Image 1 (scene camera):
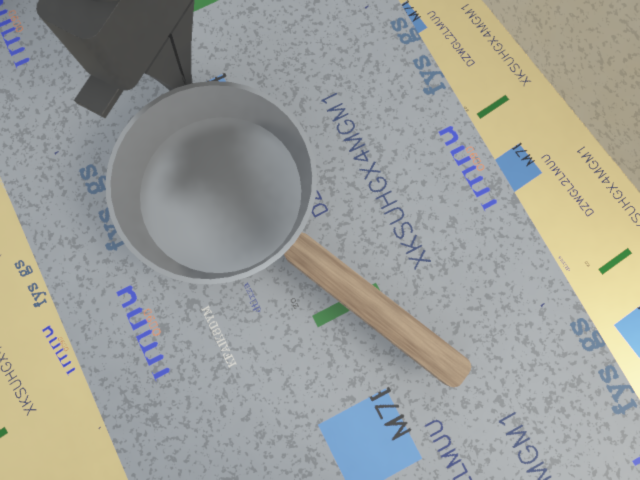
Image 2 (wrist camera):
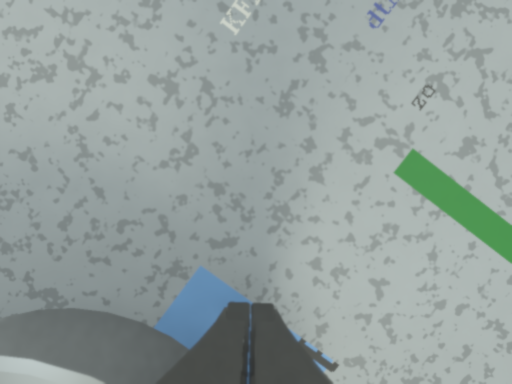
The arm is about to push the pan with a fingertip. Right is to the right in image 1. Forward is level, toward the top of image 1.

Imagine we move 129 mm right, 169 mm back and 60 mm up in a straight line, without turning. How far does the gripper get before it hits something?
About 3 mm
